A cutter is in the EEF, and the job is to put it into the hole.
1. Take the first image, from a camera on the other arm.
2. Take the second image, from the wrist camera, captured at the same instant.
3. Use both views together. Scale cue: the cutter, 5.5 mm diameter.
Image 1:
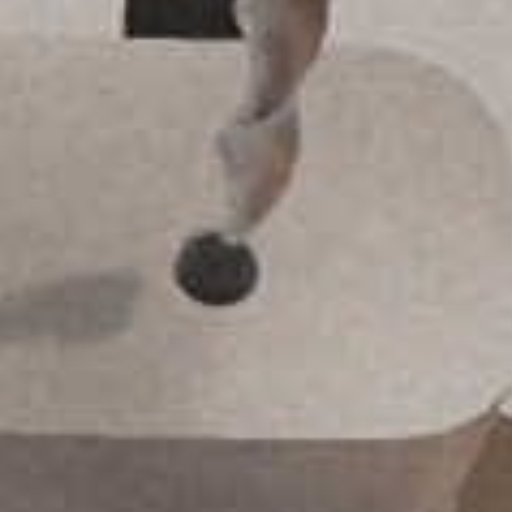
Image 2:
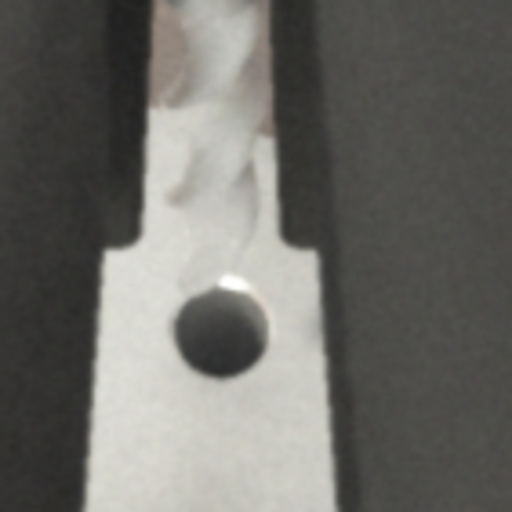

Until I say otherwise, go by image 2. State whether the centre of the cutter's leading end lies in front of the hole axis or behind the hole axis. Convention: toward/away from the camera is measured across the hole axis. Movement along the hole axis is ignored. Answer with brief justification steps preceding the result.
Image 2: leading end at [210, 261], hole at [221, 329]
Image 1: leading end at [243, 212], hole at [216, 267]
Let g be the gap along the axis, d the offset away from image 2's camera, and s the offset to the right in image 2
s ≈ -0.7 mm
In image 2 it looks 3.9 mm out along the axis: 0.32 g + 0.95 d + 0.01 s = 3.9
In image 1 it looks 3.8 mm out along the axis: 0.5 g - 0.79 d - 0.36 s = 3.8
Solving: g = 8.9 mm, d = 1.1 mm
Answer: Behind
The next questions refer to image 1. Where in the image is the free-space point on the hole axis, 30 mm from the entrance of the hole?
[262, 4]
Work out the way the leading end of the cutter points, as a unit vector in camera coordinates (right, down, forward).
[-0.09, 0.60, 0.79]
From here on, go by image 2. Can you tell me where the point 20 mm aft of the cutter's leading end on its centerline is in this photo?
[210, 127]
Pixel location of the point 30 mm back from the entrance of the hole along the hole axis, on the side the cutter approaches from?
[223, 139]
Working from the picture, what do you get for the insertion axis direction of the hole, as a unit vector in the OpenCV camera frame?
[0.00, 0.53, 0.85]
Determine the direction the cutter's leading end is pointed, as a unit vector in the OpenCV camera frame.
[0.00, 0.53, 0.85]
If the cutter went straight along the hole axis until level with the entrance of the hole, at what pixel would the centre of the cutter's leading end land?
[210, 312]
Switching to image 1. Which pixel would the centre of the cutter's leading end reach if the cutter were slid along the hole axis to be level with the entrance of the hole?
[230, 278]
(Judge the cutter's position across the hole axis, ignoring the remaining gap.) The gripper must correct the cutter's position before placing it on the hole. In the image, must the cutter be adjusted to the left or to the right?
To the left
